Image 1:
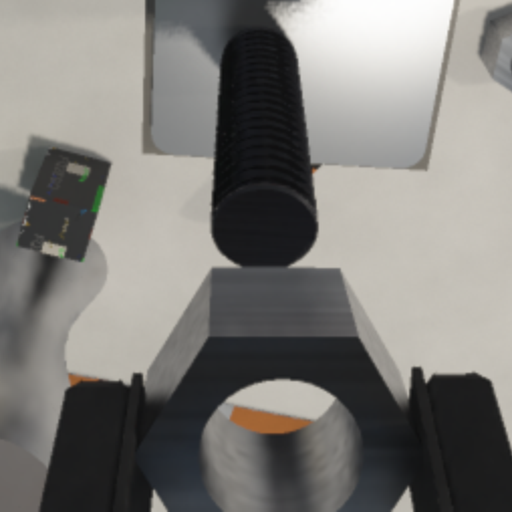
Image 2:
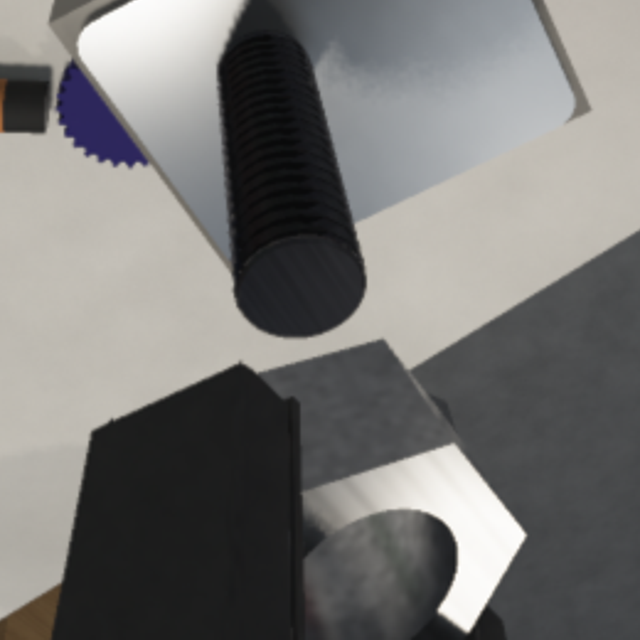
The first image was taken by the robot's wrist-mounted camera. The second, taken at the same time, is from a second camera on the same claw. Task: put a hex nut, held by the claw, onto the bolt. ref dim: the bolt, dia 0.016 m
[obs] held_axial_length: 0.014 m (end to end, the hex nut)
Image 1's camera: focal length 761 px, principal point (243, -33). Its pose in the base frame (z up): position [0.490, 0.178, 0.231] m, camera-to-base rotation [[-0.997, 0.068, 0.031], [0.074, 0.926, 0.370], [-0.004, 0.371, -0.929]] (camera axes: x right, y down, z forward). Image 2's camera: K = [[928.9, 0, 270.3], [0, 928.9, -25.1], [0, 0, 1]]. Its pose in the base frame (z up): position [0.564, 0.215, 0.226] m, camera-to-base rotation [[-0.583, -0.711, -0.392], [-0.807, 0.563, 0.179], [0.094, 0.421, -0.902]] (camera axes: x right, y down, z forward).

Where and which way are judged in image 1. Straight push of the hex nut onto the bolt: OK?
No. Swing the hex nut's back end 15 degrees farther from the camera, pivoting on its leading end. Move the hex nut 0.6 mm left and 2.3 mm closer to the camera. Then slide it straight on.
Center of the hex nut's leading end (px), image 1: (273, 369)
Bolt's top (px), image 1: (264, 231)
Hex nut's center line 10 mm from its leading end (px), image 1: (279, 430)
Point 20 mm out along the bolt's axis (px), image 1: (268, 348)
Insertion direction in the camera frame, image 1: [0.00, -0.37, 0.93]
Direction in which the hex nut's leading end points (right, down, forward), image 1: [-0.02, -0.12, 0.99]
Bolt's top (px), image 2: (301, 292)
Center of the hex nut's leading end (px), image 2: (312, 464)
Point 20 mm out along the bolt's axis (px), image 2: (327, 443)
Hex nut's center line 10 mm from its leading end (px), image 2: (353, 553)
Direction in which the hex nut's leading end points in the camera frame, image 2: [-0.32, -0.29, 0.90]
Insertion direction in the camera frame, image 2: [-0.09, -0.42, 0.90]
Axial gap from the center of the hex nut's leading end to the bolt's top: 20.8 mm
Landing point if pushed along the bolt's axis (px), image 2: (288, 304)
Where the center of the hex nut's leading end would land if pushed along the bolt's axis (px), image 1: (269, 243)
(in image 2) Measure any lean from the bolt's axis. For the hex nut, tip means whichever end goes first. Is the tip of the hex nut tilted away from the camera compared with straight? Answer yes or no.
yes
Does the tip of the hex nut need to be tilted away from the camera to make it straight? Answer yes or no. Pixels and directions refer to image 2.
no
